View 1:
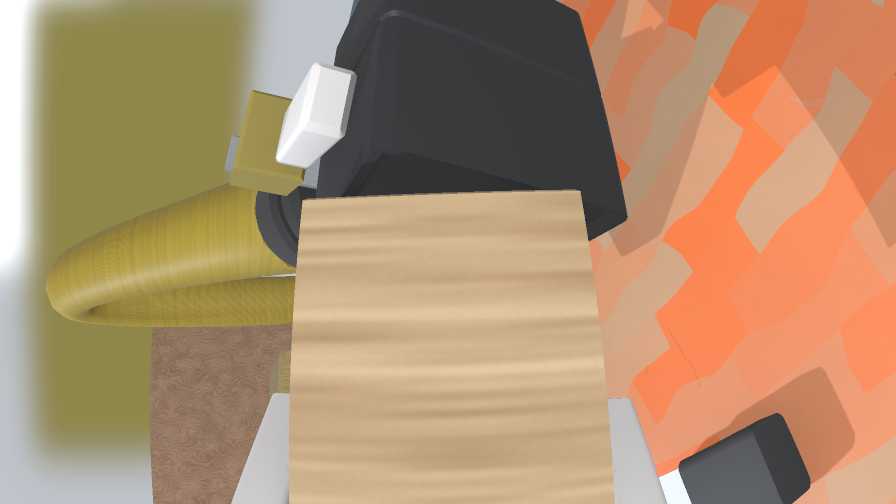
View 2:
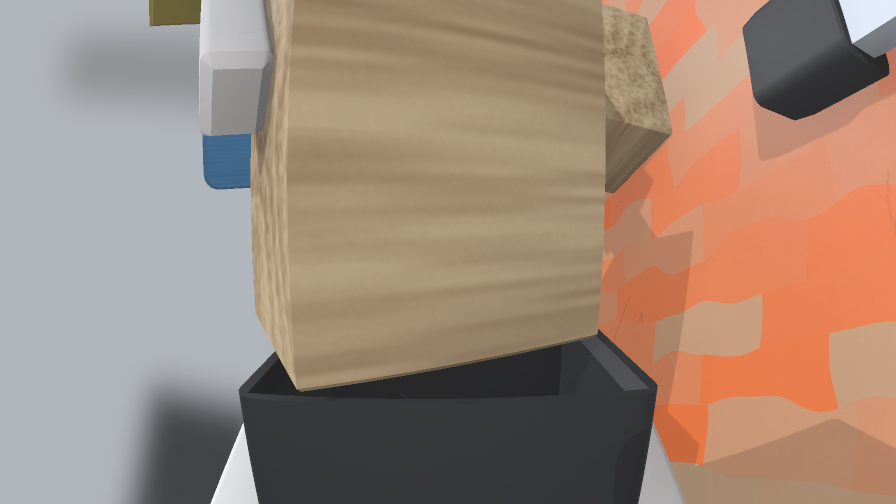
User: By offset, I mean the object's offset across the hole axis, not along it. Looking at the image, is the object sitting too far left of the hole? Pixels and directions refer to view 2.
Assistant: Yes
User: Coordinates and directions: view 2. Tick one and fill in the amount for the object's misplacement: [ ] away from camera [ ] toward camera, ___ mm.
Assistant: Away from camera, 1.8 mm
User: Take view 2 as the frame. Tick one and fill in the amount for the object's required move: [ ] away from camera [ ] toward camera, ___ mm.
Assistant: Toward camera, 1.8 mm
